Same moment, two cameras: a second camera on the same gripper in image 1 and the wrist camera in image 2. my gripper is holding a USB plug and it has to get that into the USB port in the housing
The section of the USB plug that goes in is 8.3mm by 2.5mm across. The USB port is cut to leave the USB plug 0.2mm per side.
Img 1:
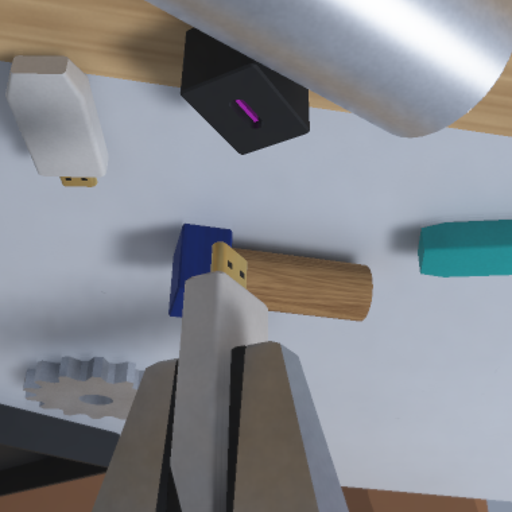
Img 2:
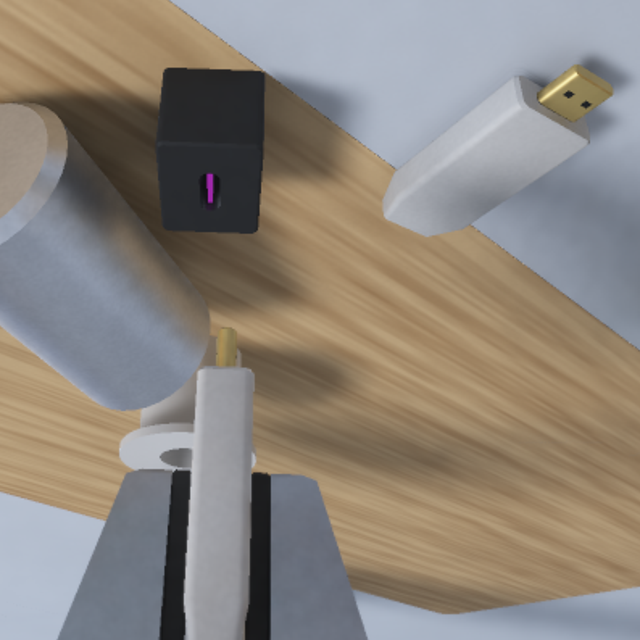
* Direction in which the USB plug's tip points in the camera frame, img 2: [0.03, -0.85, 0.53]
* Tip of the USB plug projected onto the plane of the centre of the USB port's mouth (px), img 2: (233,186)
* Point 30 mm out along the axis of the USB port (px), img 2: (198,377)

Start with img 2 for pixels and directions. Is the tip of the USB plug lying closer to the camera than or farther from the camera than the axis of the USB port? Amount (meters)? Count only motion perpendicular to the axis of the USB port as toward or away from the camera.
Closer, 0.002 m

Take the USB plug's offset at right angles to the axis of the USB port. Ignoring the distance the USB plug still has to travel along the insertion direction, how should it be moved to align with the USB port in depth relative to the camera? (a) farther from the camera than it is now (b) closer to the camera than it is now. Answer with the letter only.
a
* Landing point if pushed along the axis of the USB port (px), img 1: (234,125)
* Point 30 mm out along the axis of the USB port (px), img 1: (242,268)
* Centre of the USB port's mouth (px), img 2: (209,192)
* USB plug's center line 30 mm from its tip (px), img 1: (221,448)
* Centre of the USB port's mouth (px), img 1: (246,114)
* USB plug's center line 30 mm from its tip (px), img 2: (217,582)
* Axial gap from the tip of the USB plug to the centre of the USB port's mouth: 0.026 m
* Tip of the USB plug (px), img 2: (227,341)
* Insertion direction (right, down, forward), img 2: [0.03, -0.84, 0.54]

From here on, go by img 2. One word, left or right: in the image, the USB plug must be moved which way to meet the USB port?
left

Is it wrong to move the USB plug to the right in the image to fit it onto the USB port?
Yes
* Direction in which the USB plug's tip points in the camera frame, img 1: [0.04, -0.83, 0.55]
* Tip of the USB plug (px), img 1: (230,252)

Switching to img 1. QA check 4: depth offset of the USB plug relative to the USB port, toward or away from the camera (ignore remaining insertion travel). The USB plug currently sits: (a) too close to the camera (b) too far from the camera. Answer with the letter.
b

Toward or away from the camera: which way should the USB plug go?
Toward the camera
